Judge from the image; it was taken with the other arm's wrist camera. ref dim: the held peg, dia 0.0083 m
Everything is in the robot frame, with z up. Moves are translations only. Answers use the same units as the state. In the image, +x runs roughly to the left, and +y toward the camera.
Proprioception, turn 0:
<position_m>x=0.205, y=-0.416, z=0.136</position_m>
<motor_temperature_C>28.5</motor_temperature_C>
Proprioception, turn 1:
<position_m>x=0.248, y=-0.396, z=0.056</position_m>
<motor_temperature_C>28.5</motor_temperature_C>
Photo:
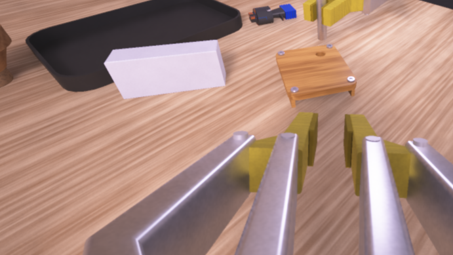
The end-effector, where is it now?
x=0.248, y=-0.396, z=0.056
